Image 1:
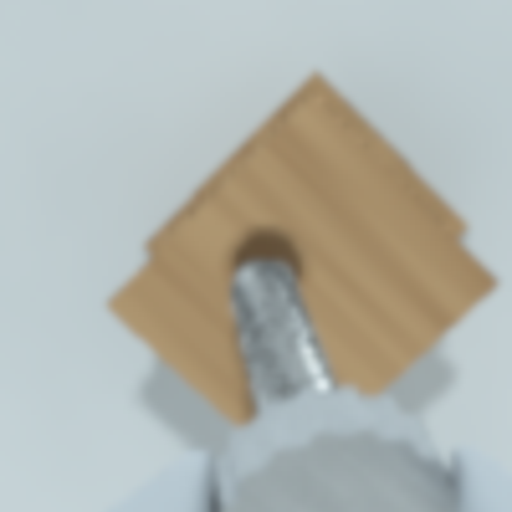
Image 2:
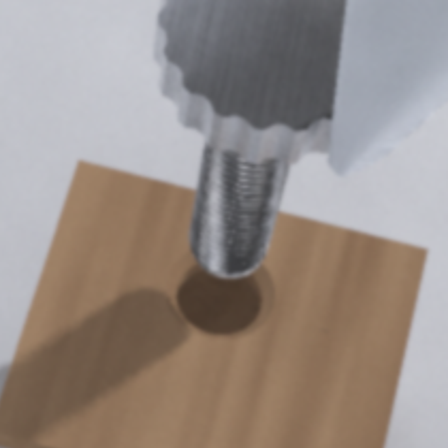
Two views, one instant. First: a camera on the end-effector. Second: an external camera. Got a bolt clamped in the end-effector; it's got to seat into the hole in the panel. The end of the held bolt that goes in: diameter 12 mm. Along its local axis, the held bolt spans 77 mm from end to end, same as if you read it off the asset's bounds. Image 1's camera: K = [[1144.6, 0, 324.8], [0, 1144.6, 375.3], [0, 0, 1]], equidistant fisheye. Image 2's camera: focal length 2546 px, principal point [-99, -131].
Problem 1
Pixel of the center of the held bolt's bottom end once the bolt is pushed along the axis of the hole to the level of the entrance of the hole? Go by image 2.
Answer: [221, 292]
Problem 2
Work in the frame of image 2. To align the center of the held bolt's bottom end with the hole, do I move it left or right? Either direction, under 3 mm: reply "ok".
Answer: ok
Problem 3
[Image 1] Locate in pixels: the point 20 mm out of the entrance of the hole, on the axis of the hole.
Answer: [260, 300]
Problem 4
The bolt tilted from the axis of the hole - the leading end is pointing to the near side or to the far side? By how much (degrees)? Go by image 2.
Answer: Far side, 11°
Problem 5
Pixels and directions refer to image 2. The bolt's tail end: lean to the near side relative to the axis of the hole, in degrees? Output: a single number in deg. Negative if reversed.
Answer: 11
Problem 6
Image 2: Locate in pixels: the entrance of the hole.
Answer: [219, 291]
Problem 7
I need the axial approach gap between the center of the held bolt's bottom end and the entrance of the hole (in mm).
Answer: 14.5 mm
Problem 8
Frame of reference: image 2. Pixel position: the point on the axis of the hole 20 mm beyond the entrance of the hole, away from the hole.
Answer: [229, 221]
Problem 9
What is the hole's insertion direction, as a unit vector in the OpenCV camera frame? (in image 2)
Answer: [0.03, 0.64, 0.77]
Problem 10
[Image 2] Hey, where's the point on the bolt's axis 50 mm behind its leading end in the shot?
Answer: [257, 108]
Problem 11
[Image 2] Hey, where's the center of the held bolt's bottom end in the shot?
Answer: [228, 242]
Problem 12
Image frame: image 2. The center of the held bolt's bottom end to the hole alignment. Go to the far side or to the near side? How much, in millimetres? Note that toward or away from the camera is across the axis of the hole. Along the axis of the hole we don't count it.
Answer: Far side, 0.2 mm
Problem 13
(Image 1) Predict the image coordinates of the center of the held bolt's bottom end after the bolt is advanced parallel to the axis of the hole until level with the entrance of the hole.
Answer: [267, 268]
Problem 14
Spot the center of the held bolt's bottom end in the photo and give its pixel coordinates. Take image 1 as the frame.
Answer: [263, 290]
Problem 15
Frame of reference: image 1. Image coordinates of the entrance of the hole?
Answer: [266, 269]
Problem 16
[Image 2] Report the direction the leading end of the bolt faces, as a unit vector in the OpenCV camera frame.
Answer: [0.04, 0.48, 0.88]
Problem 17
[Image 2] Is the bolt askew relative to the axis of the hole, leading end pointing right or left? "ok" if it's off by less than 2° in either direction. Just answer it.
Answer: ok
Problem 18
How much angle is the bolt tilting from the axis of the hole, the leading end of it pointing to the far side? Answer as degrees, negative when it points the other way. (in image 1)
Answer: -4
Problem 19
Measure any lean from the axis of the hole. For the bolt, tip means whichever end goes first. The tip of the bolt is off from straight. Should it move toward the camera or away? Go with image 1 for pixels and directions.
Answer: away
